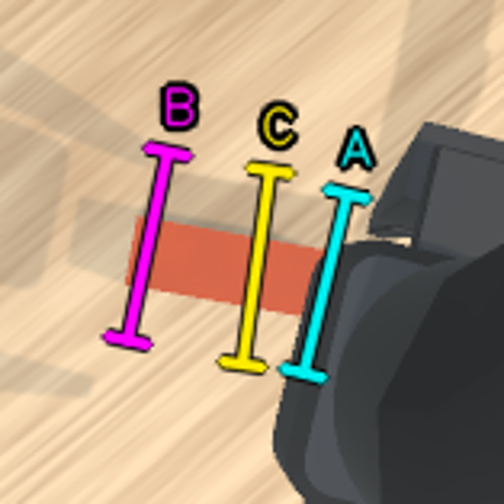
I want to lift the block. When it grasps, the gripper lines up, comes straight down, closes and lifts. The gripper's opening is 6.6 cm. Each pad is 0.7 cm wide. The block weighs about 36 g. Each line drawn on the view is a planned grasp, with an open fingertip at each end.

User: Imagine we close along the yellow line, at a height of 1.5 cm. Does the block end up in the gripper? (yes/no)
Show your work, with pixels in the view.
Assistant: Open fingertips: (242, 364) and (270, 170)
Way in: clear.
The fingers overlap it by 1.1 cm from their tips.
Width at the pads: 2.2 cm
Once gripped, the pads press on it head-on.
Weight: about 36 g
Center of mass: (226, 268), 1.0 cm horizontally from the middle of where it's gripped
The pads can hold that.
Answer: yes
